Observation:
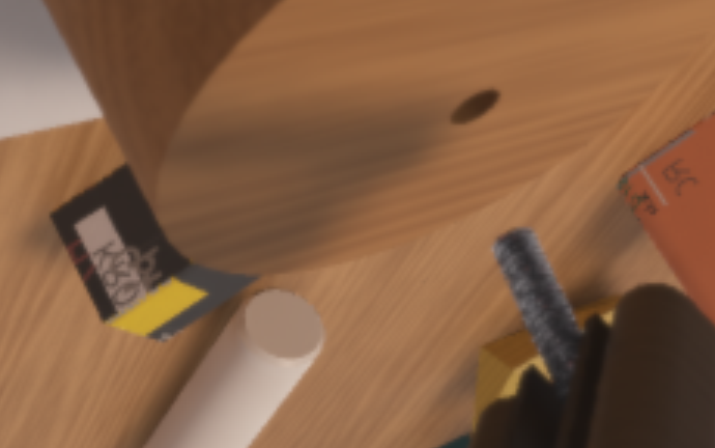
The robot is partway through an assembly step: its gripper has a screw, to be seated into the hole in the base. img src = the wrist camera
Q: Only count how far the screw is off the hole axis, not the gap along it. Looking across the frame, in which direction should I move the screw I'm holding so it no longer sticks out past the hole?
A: To the right.
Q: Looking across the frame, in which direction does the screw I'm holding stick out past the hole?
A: To the left.
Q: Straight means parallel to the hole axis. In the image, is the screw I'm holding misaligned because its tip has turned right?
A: Yes
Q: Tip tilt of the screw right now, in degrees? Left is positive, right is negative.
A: -6°
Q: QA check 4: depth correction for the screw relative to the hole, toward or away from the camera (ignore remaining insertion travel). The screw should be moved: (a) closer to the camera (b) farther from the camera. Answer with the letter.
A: a
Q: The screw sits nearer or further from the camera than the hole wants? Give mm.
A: Further, 2 mm.
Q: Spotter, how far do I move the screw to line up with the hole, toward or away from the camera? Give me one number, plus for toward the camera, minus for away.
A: +2 mm
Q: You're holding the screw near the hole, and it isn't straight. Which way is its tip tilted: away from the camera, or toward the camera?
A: away
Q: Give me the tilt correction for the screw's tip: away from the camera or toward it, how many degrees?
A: Toward the camera, 12°
